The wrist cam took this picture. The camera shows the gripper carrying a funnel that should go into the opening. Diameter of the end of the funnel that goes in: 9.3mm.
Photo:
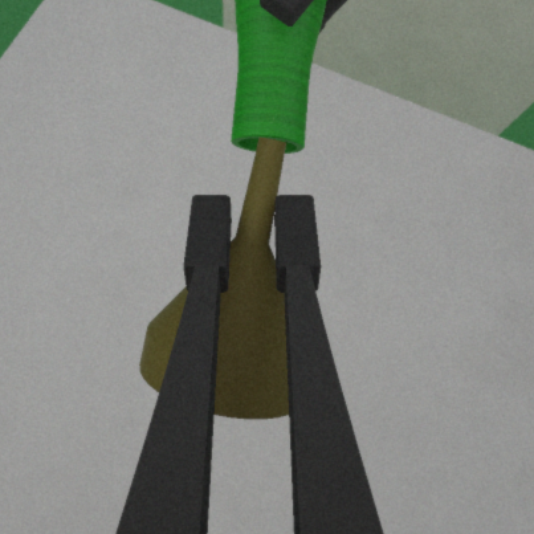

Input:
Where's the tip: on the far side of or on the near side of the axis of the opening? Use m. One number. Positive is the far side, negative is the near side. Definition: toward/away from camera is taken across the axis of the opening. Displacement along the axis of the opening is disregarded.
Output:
-0.015
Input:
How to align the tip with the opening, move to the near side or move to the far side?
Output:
Far side
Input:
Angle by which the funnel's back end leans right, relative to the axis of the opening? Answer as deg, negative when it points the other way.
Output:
-7
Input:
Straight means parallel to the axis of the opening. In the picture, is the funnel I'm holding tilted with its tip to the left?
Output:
No
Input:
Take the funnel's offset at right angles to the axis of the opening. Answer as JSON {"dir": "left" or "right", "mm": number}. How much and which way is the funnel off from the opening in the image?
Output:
{"dir": "right", "mm": 1}
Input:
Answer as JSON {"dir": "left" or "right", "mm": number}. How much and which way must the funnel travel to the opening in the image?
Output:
{"dir": "left", "mm": 1}
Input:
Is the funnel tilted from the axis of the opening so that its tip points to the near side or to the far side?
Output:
Near side
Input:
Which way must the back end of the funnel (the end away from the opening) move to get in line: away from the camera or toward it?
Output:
Toward it
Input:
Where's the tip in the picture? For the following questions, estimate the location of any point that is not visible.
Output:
[272, 140]
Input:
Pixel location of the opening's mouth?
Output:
[267, 145]
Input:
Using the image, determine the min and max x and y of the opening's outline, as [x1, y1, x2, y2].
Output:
[238, 138, 296, 152]
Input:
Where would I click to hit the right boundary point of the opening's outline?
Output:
[296, 148]
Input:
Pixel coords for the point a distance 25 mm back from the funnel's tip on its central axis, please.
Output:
[254, 231]
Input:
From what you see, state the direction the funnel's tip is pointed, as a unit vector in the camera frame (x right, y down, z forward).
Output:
[0.20, -0.98, 0.00]
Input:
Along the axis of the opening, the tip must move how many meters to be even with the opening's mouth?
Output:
0.002 m
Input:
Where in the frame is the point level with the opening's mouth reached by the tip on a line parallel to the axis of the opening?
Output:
[273, 133]
